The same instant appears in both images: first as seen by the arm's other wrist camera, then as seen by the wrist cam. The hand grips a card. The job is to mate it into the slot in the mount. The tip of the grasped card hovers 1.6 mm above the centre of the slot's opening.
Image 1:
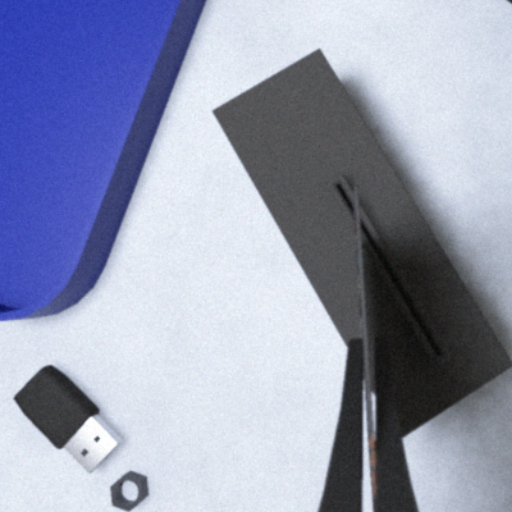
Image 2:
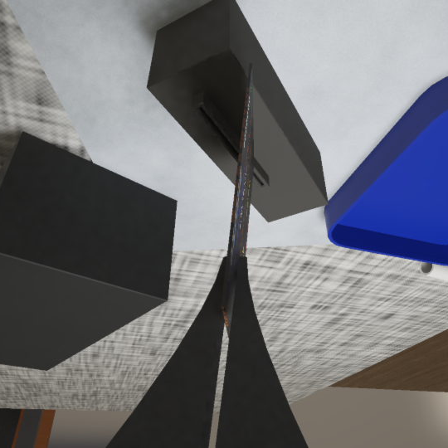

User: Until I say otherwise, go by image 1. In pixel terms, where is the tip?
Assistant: (363, 343)
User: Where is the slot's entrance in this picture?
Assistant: (387, 267)
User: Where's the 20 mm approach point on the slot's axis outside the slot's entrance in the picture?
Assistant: (382, 266)
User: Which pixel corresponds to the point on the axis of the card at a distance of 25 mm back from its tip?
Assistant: (363, 344)
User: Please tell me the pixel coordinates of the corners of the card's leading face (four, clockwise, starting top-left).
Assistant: (355, 246), (358, 246), (371, 446), (367, 446)
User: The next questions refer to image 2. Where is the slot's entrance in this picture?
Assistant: (234, 151)
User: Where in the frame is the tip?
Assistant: (252, 120)
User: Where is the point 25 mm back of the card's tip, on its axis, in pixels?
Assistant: (247, 170)
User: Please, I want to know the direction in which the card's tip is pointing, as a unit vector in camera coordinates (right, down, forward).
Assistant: [0.07, -0.85, 0.51]
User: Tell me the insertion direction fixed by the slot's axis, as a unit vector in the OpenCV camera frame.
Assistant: [-0.03, -0.83, 0.56]
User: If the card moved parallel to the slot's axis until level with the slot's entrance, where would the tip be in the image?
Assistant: (252, 117)
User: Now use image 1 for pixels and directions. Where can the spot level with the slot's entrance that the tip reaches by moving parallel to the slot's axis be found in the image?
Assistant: (363, 342)
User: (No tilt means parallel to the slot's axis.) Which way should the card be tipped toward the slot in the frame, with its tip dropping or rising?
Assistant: rising
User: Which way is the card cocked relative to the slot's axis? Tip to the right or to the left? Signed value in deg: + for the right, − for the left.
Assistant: -5
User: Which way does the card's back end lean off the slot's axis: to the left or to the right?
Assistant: Right
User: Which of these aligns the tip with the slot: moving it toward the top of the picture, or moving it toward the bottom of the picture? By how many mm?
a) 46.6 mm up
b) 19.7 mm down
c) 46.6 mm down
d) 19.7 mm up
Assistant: d
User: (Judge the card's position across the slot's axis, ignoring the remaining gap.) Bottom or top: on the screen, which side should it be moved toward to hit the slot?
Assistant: top
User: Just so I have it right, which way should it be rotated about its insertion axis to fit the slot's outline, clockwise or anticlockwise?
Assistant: Anticlockwise
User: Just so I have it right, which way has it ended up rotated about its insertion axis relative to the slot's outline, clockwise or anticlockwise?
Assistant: Clockwise
